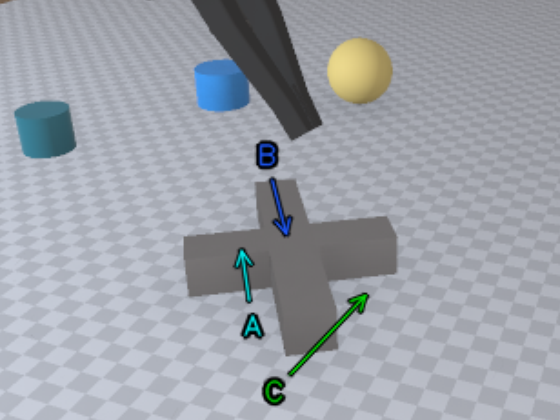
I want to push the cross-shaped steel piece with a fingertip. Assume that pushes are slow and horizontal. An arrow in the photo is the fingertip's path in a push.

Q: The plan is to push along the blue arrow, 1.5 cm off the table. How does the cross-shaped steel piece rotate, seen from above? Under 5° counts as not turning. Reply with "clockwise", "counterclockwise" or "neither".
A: neither
